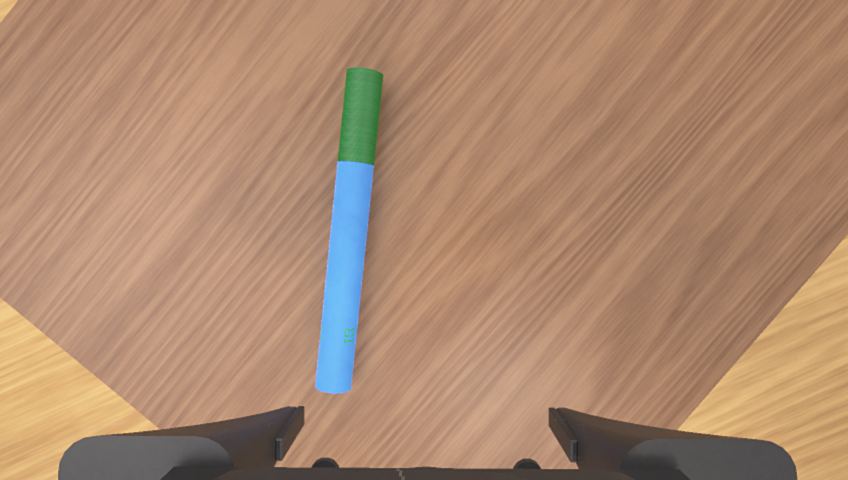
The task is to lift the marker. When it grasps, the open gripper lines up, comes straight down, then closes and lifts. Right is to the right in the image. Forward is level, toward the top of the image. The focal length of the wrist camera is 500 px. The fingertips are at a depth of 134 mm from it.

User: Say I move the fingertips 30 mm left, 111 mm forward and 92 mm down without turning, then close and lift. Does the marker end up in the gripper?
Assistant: Yes.
